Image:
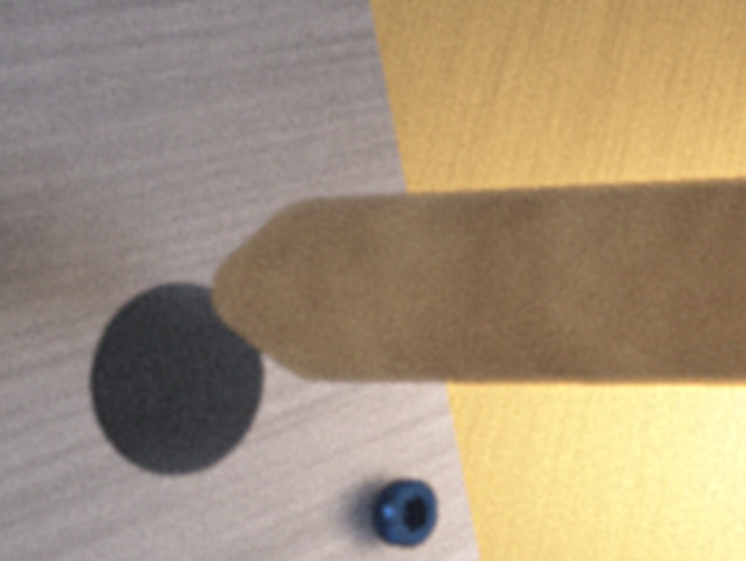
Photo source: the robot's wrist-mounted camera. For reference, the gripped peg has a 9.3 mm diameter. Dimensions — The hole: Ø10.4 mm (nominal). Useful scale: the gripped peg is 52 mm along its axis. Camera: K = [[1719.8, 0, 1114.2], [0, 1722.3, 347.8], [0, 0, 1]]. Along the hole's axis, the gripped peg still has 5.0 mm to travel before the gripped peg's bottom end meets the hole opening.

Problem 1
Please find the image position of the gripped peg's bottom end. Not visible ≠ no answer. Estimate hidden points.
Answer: (245, 291)

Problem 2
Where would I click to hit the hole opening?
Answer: (181, 379)

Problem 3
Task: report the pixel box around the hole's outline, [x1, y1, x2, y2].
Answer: [90, 282, 264, 476]

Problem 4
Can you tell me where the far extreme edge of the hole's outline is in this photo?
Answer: (264, 380)

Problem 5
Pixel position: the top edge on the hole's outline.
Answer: (185, 281)

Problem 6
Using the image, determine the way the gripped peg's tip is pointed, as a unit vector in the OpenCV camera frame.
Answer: [-0.92, 0.00, 0.40]

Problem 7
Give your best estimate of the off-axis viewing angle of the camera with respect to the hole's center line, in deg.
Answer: 38.0°

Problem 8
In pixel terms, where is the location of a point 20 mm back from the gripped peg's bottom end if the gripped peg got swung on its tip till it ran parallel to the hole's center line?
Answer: (548, 298)

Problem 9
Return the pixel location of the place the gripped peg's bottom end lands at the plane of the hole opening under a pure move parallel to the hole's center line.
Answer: (177, 290)

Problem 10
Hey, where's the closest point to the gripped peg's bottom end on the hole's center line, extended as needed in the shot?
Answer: (249, 382)

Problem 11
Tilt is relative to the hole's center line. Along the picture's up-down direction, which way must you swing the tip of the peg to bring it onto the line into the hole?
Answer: Upward

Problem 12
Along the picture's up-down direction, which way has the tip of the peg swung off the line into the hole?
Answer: Downward

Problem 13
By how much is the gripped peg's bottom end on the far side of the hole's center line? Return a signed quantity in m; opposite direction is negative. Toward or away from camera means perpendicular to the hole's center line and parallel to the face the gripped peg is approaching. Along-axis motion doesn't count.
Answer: 0.000

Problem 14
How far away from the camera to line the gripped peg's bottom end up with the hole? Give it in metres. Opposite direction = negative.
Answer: 0.000

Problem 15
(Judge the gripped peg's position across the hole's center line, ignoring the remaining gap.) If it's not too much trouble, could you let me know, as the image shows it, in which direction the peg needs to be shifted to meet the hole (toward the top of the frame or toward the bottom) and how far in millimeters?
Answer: Toward the bottom of the frame, 5 mm

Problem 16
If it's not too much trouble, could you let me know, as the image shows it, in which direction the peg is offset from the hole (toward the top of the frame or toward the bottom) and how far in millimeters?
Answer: Toward the top of the frame, 5 mm
